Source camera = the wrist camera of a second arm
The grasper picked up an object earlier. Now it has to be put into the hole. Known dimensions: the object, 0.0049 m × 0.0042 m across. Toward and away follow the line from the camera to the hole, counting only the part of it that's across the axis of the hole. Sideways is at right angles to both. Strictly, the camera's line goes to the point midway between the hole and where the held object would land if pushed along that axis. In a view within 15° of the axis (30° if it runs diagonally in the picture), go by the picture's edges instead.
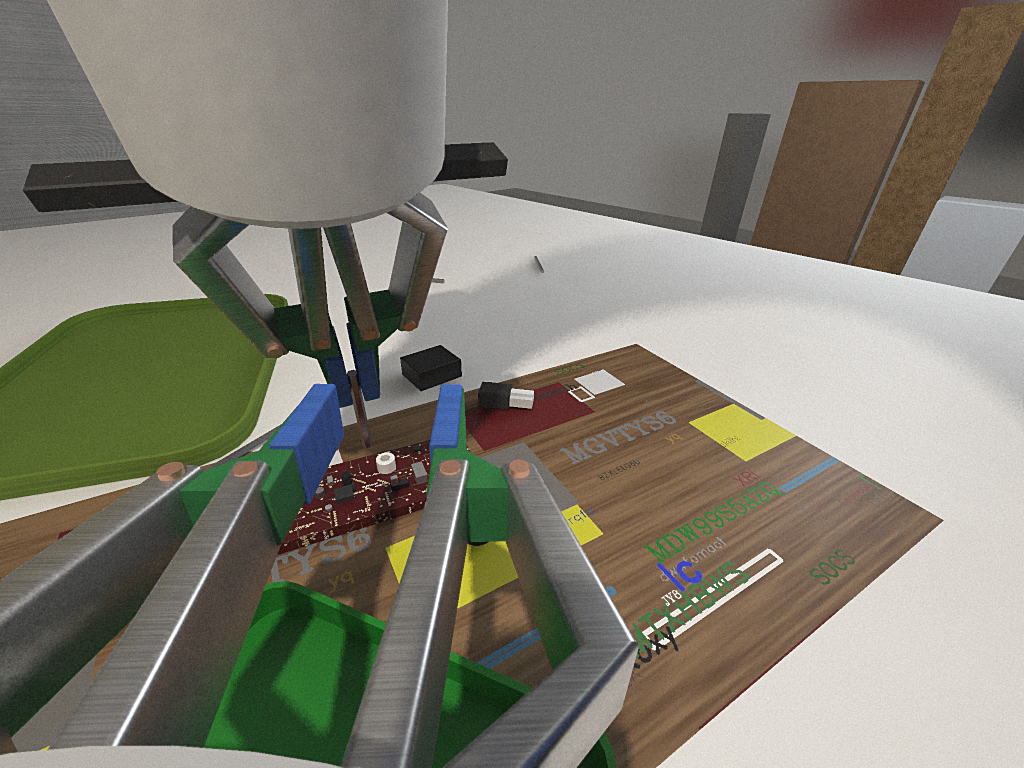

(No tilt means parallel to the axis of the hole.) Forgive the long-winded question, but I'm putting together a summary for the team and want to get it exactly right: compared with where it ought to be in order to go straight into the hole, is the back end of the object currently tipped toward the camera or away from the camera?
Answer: Toward
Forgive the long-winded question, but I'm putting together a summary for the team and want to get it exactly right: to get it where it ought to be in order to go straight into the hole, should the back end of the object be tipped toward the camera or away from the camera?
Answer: Away
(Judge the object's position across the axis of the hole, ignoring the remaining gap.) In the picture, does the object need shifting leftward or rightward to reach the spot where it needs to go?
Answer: It needs shifting rightward.
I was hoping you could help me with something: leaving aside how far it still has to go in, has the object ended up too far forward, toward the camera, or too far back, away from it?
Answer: back
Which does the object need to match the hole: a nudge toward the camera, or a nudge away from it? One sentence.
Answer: It needs a nudge toward the camera.
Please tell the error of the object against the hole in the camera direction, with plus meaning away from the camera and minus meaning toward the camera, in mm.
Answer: +10 mm
